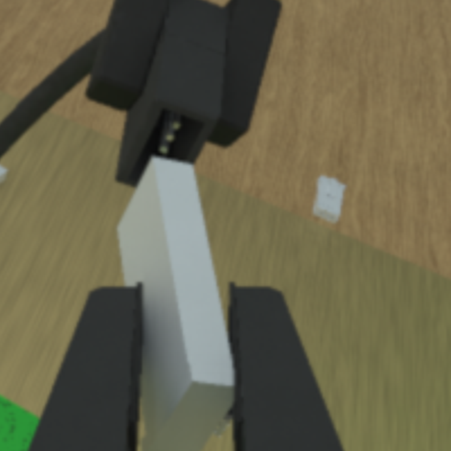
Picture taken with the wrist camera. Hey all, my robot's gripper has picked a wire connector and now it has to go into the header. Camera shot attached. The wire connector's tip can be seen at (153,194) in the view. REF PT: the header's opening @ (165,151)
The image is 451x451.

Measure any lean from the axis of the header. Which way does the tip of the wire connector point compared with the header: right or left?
Left
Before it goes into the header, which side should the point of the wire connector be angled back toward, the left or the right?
It should be angled back toward the right.
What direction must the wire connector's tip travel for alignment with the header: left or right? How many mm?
right, 0.7 mm
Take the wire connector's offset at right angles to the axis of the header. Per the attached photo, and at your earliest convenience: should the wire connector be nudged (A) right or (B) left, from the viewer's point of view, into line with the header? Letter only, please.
A
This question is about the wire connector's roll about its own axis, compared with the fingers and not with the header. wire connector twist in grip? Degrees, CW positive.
+22°
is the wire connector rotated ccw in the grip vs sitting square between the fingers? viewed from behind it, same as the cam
no
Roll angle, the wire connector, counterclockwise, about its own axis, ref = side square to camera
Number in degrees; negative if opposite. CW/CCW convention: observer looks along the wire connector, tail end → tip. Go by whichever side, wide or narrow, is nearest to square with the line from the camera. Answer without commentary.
-28
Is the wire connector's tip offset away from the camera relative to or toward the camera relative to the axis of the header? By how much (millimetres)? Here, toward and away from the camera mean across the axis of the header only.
toward, 4.8 mm
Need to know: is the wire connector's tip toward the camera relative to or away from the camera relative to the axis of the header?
toward
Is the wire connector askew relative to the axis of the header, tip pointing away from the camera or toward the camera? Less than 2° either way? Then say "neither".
toward
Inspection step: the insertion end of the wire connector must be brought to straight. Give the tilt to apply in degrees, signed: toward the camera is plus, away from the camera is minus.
-4°
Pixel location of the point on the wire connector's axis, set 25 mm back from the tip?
(185,383)
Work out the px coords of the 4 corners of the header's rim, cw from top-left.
(162,107), (205,123), (168,193), (127,179)
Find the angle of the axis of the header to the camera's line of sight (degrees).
39°
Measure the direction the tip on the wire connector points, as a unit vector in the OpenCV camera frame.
[-0.13, -0.71, 0.69]
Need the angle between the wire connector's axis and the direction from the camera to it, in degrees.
46°
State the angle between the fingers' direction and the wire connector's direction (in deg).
16°
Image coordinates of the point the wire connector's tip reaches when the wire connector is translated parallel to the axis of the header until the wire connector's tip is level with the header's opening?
(163,119)
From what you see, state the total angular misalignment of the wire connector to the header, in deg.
13°
